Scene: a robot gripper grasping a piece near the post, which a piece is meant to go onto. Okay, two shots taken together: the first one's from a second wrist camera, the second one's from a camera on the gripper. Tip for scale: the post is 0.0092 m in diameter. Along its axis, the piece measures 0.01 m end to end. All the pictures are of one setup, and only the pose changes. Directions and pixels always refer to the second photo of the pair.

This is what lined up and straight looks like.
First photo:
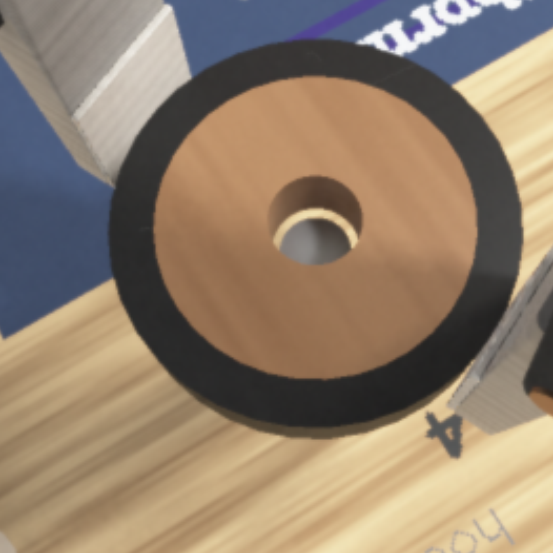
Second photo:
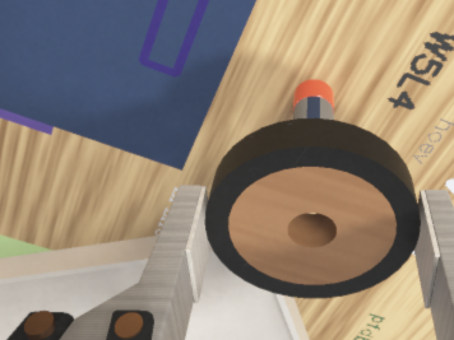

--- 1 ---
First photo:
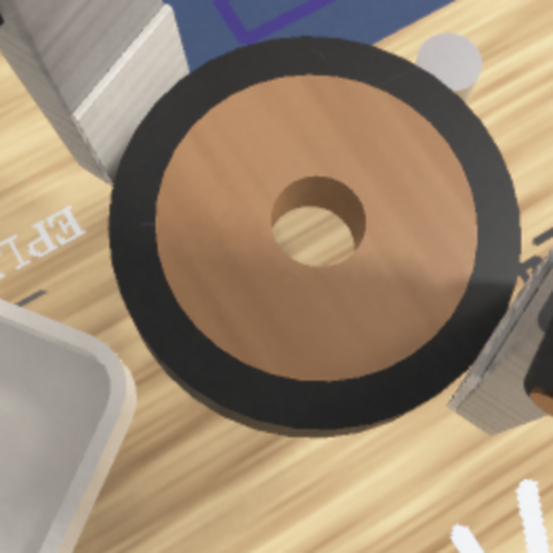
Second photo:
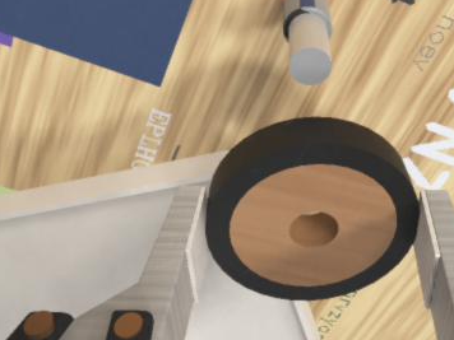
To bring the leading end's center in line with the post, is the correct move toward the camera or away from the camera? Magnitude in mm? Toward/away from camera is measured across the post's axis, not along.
toward, 34.7 mm
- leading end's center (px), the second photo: [309, 197]

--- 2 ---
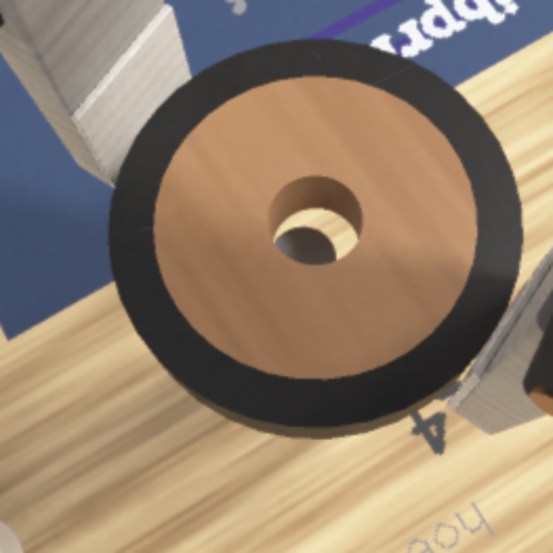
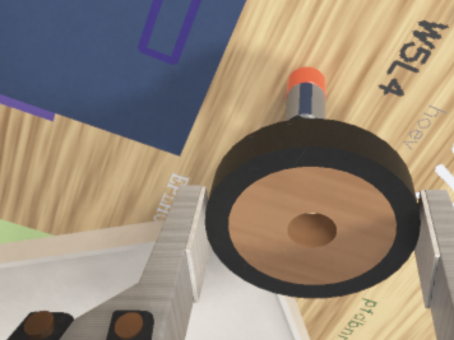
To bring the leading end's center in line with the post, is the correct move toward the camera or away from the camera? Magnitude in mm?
toward, 0.2 mm
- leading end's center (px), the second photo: [312, 197]
